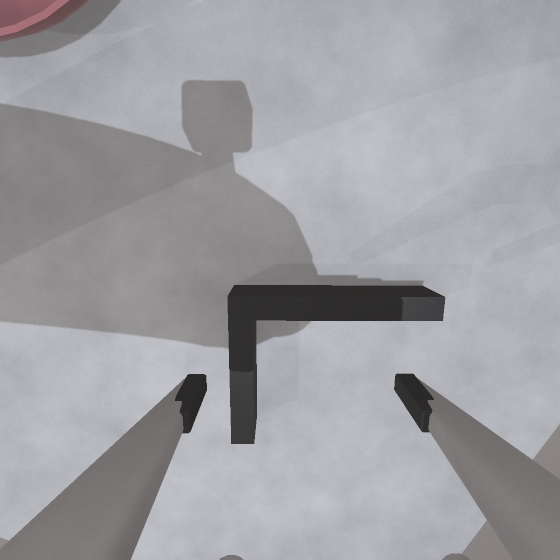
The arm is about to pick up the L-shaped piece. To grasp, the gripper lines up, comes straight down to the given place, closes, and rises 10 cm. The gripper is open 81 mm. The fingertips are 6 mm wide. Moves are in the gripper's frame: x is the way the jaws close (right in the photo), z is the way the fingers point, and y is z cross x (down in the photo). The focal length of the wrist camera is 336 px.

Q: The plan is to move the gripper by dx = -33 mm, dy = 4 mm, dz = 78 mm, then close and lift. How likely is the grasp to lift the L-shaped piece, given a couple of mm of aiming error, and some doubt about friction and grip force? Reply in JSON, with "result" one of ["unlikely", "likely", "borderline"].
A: {"result": "likely"}

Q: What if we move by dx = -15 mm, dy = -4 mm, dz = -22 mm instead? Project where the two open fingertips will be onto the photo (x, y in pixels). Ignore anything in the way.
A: (152, 401) and (373, 400)

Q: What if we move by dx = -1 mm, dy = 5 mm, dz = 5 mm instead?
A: (206, 388) and (386, 387)
